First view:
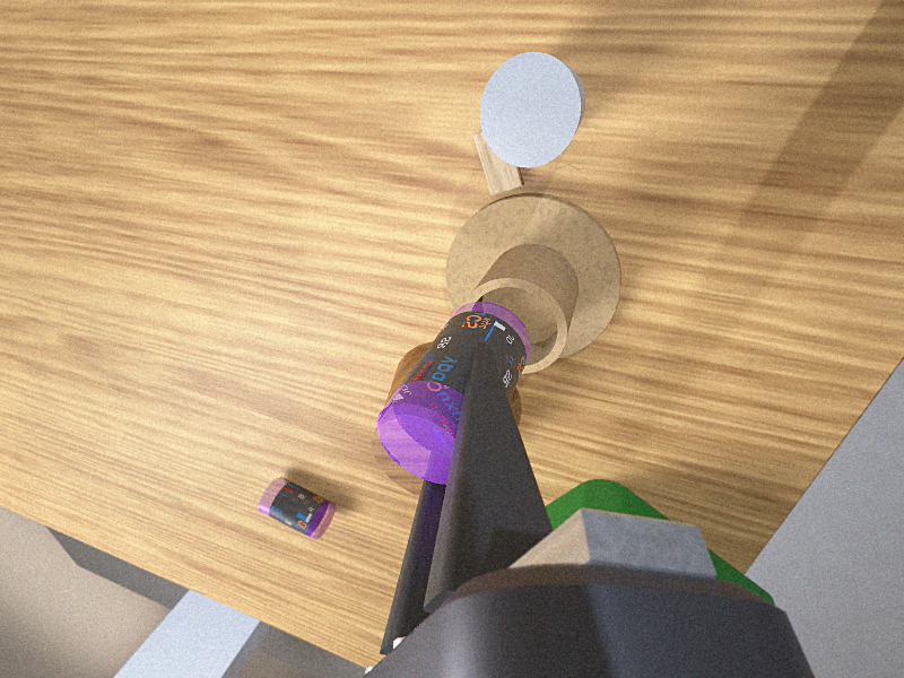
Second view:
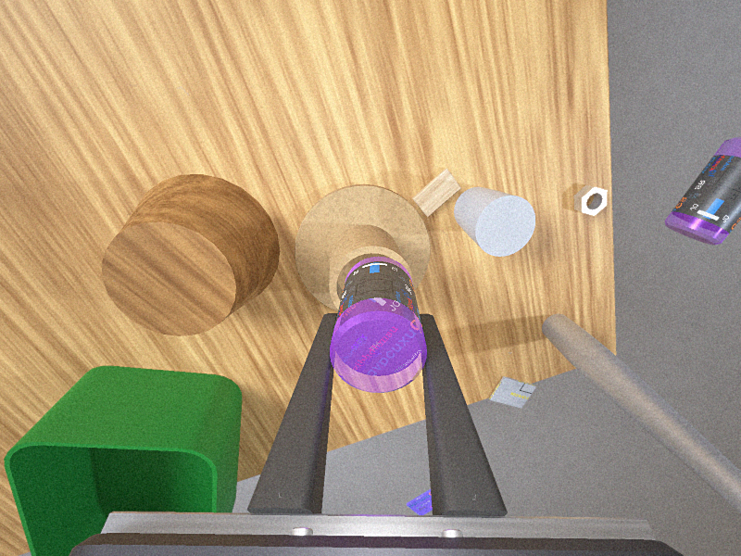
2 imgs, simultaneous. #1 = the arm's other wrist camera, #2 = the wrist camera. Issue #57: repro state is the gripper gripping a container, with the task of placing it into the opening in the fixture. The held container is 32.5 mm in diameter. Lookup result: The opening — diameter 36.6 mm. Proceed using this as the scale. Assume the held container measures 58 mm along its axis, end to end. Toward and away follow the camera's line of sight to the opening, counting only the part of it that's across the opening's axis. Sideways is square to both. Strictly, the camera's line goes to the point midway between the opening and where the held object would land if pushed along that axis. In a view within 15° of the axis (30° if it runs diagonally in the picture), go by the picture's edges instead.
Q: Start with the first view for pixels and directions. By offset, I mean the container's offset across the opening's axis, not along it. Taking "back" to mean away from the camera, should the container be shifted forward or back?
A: back
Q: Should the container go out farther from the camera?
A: Yes
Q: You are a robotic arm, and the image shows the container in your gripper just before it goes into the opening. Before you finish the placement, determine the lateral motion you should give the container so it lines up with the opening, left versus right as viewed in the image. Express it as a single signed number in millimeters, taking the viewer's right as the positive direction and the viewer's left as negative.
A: +6 mm
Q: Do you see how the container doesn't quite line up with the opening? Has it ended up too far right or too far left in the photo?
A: It's ended up too far left.
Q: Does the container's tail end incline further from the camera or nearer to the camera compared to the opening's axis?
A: further
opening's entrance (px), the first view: (512, 328)
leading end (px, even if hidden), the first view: (490, 336)
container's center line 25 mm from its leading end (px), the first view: (466, 377)
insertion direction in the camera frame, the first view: [0.33, -0.51, 0.79]
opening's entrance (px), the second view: (371, 286)
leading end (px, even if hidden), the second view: (378, 287)
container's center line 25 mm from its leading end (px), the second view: (378, 311)
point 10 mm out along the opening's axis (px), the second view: (373, 294)
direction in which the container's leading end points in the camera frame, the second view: [0.01, -0.40, 0.91]
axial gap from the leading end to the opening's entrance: 15 mm
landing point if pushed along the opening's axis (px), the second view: (375, 275)
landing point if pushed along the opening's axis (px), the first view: (500, 318)
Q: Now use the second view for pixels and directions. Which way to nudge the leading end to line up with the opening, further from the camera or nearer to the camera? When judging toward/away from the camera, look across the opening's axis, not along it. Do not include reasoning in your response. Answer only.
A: further
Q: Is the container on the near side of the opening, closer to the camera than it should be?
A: Yes
